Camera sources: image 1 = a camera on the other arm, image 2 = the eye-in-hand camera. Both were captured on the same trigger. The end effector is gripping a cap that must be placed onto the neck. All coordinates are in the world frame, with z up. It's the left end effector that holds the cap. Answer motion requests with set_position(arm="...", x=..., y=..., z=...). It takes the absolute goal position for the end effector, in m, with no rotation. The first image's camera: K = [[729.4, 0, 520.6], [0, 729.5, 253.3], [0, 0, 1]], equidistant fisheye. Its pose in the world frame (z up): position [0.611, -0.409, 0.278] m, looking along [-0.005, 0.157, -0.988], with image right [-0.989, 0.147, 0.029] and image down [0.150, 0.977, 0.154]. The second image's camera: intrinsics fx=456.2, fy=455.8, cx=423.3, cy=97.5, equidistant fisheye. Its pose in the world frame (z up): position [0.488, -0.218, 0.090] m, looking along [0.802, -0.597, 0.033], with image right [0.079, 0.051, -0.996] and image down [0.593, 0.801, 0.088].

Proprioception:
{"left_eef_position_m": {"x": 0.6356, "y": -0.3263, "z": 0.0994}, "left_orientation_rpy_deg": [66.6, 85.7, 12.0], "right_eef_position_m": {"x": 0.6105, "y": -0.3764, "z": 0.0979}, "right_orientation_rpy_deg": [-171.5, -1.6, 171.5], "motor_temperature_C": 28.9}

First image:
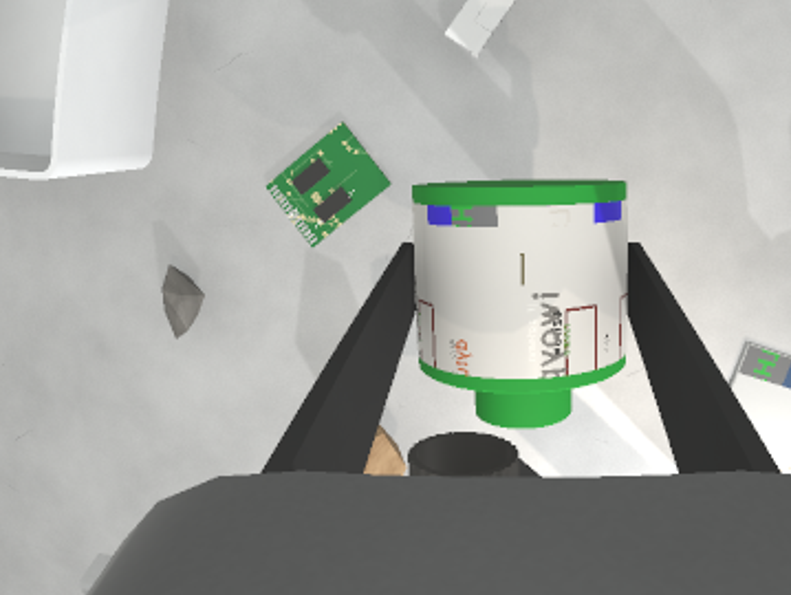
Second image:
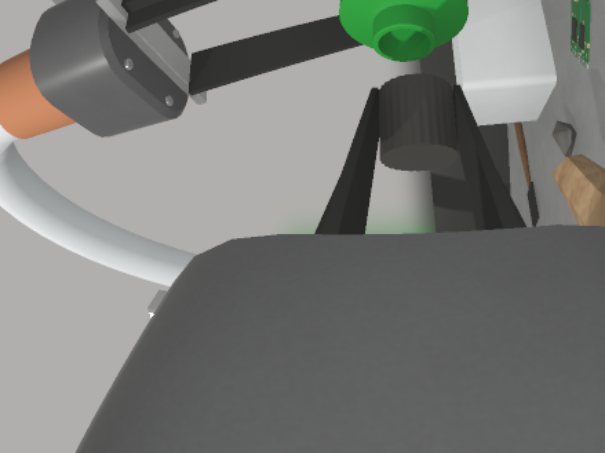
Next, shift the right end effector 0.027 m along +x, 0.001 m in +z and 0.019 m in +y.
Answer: set_position(arm="right", x=0.6375, y=-0.3574, z=0.0989)
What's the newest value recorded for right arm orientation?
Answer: [-171.5, -1.6, 171.5]
